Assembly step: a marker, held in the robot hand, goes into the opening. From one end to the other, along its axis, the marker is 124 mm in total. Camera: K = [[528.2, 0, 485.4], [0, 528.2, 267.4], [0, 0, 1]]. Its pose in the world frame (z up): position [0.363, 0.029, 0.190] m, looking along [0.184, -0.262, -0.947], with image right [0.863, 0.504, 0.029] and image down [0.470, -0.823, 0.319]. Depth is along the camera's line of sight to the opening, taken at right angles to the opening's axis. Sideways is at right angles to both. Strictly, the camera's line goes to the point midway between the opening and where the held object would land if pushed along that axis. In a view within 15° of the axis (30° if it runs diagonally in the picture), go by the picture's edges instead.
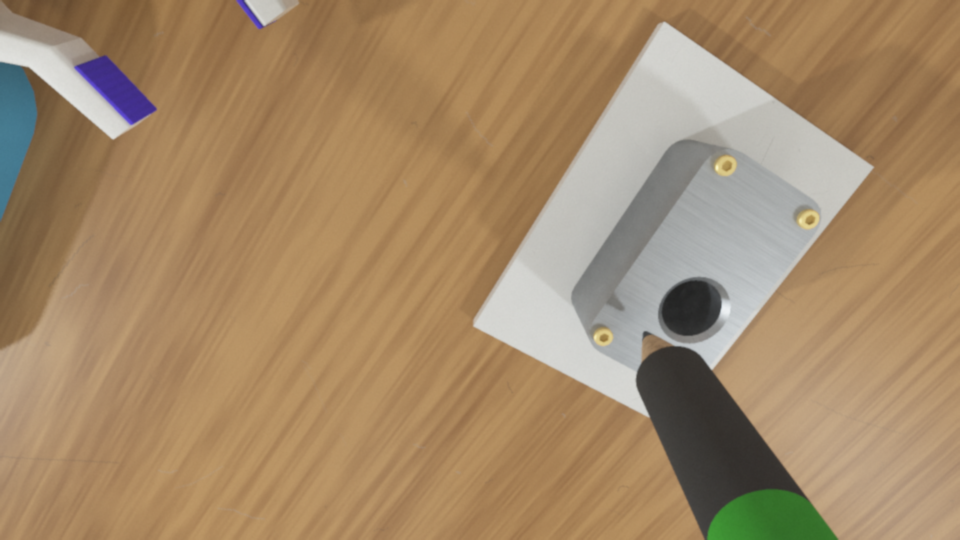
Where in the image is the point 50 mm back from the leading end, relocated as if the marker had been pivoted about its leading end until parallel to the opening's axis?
(717,433)

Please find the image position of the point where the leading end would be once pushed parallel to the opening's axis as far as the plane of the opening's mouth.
(639,324)

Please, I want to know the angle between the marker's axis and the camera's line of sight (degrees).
29°

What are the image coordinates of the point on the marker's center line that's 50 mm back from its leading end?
(704,433)

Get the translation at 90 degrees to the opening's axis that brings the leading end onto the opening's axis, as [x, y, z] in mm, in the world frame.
[12.5, 12.6, 0.0]

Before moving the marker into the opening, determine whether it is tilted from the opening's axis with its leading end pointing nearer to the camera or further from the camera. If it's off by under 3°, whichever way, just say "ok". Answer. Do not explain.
ok

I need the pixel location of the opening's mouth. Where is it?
(694,310)

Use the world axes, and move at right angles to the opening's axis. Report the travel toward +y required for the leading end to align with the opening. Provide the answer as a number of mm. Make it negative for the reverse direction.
+12.6

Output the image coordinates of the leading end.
(645,333)

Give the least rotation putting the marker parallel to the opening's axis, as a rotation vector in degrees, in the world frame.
[-2, 3, 0]

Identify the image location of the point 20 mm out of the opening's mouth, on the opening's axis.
(722,339)

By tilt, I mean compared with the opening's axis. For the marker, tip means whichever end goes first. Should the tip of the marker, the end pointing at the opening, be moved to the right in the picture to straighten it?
No
